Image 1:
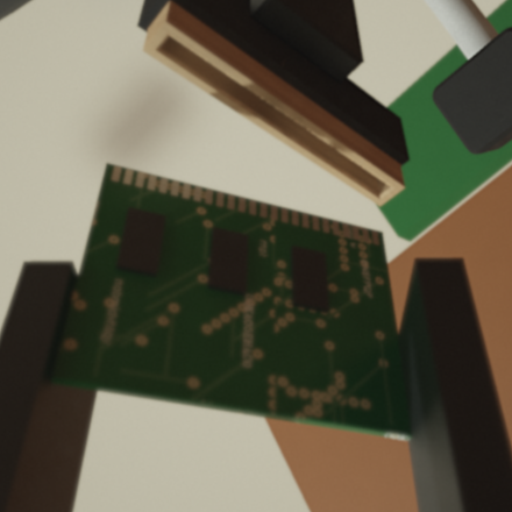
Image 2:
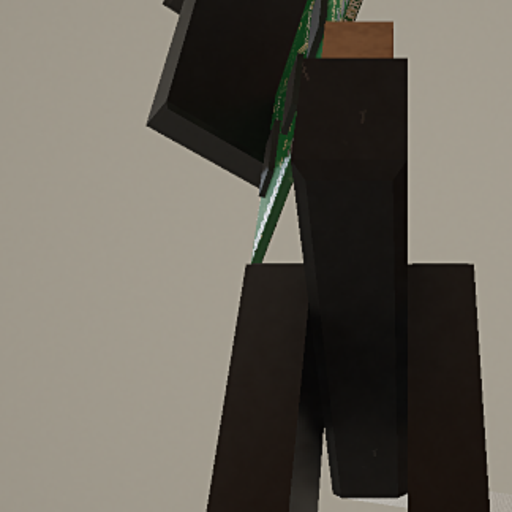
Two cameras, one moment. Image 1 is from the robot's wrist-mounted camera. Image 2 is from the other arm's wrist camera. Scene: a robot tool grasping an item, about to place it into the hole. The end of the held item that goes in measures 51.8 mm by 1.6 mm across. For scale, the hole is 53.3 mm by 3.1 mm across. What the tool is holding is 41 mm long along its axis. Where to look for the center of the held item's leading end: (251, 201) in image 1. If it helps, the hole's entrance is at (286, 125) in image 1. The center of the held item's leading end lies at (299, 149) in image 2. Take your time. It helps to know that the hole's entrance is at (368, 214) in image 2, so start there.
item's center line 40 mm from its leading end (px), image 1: (244, 402)
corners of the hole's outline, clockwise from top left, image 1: (169, 36), (391, 188), (380, 196), (159, 49)
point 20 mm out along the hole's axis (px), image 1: (287, 201)
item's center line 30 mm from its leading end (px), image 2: (313, 21)
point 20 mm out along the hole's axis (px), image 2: (372, 112)
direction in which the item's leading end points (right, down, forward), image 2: [0.00, 0.73, -0.68]
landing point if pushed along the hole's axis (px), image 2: (291, 215)
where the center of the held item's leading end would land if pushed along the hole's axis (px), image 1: (252, 155)
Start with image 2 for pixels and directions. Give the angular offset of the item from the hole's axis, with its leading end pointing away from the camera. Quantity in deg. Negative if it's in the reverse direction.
0
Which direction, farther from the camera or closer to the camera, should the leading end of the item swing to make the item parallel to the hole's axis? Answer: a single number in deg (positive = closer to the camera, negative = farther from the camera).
0
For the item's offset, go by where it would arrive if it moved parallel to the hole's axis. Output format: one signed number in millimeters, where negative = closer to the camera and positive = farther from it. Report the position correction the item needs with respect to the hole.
-1.4
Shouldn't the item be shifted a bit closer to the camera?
Yes
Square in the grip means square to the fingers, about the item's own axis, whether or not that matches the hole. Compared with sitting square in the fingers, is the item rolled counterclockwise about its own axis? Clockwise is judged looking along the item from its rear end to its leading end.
no
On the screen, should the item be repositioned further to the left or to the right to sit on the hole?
It should be repositioned further to the right.
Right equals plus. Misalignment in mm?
-9.6 mm
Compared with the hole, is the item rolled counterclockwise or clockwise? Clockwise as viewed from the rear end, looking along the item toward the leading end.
counterclockwise
